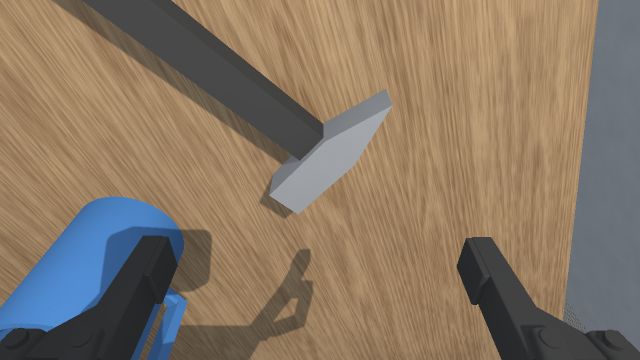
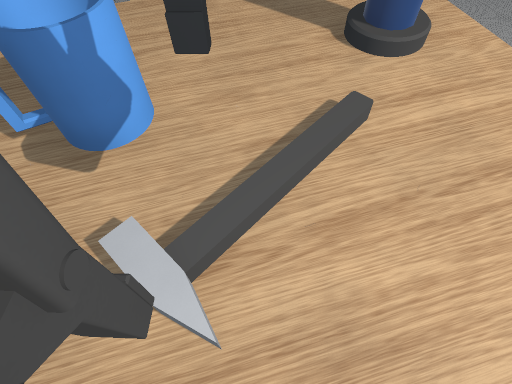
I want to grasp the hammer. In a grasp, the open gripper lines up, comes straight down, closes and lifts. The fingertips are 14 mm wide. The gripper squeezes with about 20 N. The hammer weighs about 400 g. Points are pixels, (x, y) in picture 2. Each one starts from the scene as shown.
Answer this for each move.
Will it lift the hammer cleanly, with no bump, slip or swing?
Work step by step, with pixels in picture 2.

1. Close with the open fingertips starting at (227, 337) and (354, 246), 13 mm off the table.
Way in: a finger hits the hammer at (216, 343).
Answer: No

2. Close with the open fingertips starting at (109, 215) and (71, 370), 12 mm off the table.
Way in: clear.
The fingers overlap it by 13 mm from their tips.
They only catch its edge, so the first finger pushes it aside.
Answer: No
